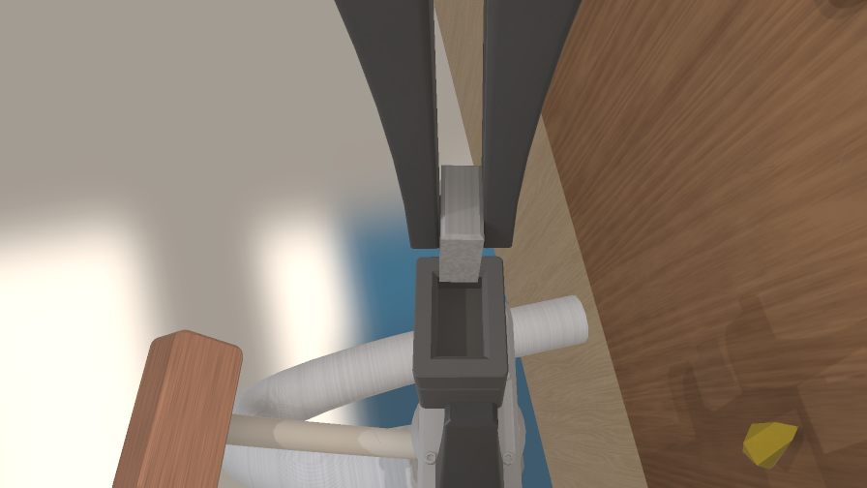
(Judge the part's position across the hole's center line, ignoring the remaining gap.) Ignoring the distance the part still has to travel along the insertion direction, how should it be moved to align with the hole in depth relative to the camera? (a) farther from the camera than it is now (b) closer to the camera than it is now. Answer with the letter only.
b
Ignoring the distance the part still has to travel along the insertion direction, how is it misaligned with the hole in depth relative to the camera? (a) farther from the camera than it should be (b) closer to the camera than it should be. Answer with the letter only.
a
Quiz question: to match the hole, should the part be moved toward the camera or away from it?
Toward it
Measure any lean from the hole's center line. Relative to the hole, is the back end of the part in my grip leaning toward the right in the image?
Yes
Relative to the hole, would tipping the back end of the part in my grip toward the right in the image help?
No
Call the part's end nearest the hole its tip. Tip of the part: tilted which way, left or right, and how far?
3° to the left
